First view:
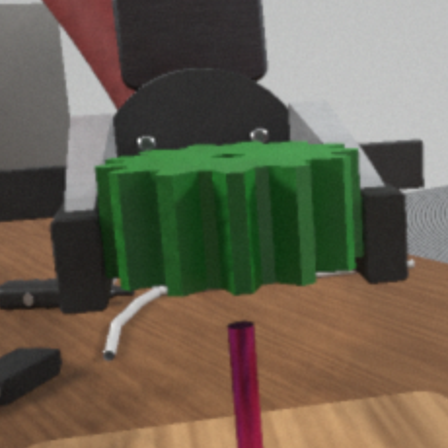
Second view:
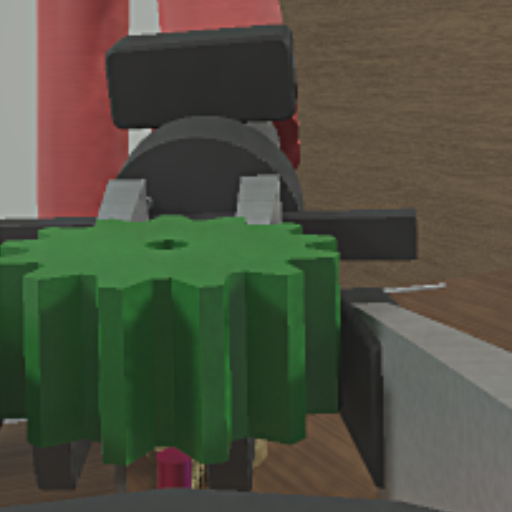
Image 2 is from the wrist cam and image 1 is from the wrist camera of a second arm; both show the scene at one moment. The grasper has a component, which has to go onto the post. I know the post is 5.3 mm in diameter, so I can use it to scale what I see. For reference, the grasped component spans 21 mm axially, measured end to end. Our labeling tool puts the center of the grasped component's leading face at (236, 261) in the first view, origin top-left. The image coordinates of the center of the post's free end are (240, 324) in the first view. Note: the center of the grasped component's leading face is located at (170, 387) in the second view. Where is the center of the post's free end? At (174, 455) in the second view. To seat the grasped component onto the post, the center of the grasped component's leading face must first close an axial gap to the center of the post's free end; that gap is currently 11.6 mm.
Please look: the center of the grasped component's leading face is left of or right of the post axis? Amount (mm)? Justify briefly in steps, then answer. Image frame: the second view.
Lower end at (170, 387), post at (174, 455)
Gap along the axis ≈ 11.6 mm
Pushed straight on, it lands at (171, 467)
Its miss has a component of 2.7 px left
Scale that way ≈ 6.81 px/mm
Offset = 2.7 / 6.81 = 0.4 mm
Final answer: left, 0.4 mm

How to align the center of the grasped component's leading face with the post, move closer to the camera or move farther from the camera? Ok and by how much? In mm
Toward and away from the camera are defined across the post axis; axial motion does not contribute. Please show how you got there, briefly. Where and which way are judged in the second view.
The second view: lower end at (170, 387), post at (174, 455)
The first view: lower end at (236, 261), post at (240, 324)
Let g be the gap along the axis, d the offset away from the second view's camera, and s the offset to the right in the second view
s ≈ -0.4 mm
In the second view it looks 9.0 mm out along the axis: 0.91 g + 0.41 d = 9.0
In the first view it looks 12.3 mm out along the axis: 0.95 g - 0.3 d - 0.02 s = 12.3
Solving: g = 11.7 mm, d = -4.0 mm
Final answer: farther, 4.0 mm
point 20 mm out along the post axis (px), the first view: (232, 223)
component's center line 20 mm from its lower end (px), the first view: (228, 159)
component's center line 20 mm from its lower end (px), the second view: (167, 249)
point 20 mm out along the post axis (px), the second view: (171, 321)
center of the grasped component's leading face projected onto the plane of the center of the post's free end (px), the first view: (240, 318)
